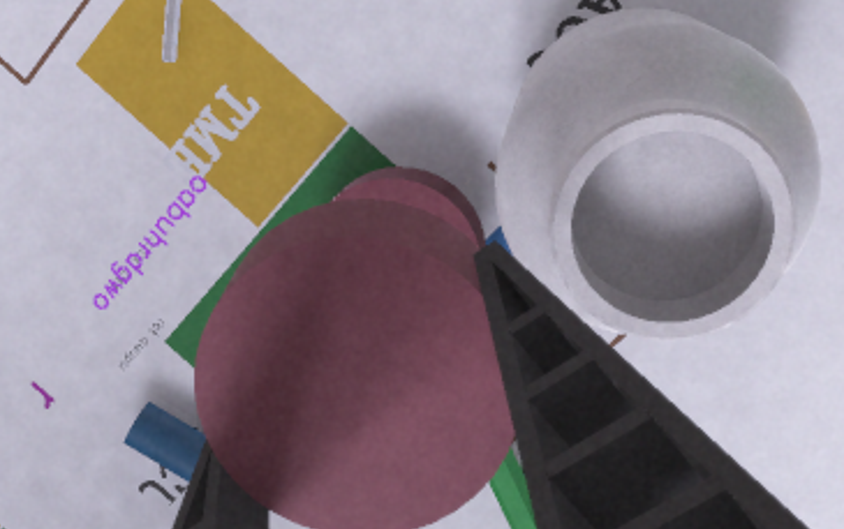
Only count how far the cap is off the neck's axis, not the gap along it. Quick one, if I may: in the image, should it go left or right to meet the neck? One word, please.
right
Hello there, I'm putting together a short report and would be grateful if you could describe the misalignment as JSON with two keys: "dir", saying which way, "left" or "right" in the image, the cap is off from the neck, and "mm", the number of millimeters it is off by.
{"dir": "left", "mm": 47}
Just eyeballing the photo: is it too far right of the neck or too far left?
It's too far left.
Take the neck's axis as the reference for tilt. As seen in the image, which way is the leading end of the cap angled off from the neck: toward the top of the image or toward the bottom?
top
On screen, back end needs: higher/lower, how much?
Higher, 5°
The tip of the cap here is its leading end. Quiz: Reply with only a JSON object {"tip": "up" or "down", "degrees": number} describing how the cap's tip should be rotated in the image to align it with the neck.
{"tip": "down", "degrees": 5}
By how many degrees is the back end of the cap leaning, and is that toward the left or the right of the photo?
4°, toward the right.
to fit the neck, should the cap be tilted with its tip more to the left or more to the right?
right
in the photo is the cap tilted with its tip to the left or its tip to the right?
left
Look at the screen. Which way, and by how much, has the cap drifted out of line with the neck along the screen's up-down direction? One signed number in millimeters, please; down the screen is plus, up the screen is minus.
+14 mm
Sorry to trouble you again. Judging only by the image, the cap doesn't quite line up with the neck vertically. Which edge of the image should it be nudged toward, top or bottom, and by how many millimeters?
Top, 14 mm
